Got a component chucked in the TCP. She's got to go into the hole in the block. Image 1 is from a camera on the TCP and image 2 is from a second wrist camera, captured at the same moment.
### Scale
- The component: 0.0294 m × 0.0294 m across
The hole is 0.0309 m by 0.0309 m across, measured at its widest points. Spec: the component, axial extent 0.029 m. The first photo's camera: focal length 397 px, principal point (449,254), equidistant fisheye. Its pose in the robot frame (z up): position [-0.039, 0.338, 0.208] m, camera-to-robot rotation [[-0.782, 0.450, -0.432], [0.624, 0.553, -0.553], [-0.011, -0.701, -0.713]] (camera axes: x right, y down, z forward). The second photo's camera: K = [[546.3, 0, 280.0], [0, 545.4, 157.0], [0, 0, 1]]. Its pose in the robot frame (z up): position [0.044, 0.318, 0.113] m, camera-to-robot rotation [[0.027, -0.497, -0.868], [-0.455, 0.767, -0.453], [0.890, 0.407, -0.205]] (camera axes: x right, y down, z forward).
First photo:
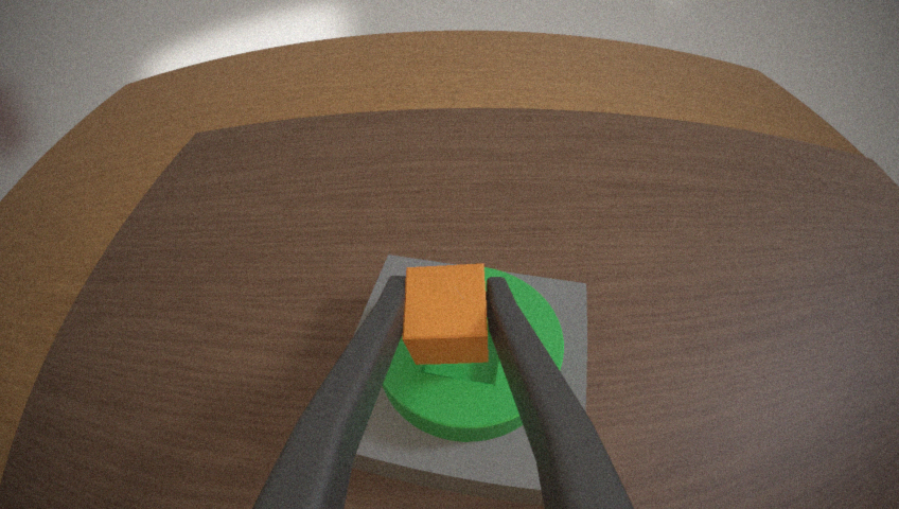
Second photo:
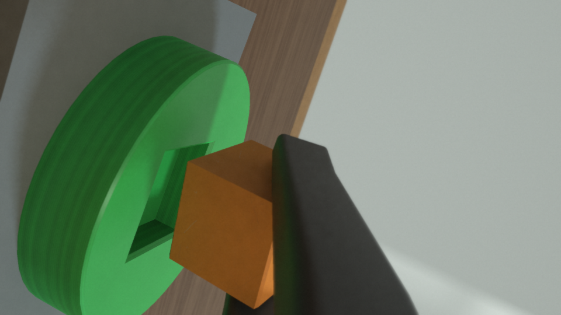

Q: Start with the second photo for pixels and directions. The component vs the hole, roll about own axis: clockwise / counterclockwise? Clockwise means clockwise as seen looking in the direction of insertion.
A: counterclockwise
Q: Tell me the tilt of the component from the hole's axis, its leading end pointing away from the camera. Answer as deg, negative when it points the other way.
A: +11
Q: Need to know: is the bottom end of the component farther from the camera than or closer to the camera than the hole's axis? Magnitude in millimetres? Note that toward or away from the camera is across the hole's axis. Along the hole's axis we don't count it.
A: closer, 1.4 mm
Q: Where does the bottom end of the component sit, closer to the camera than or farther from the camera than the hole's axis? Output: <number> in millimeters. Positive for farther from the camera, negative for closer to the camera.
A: -1.4
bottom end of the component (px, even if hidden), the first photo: (451,331)
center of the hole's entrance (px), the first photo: (463,346)
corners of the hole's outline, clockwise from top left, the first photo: (436,313), (502,323), (492,383), (420,370)
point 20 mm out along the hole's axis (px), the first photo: (464,320)
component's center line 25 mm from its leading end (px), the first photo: (445,304)
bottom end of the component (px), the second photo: (210,195)
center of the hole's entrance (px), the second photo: (173,197)
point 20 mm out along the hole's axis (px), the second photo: (234,227)
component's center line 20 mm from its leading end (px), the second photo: (268,225)
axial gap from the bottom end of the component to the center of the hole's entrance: 9.9 mm
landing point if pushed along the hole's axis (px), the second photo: (180,180)
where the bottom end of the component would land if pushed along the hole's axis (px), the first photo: (451,343)
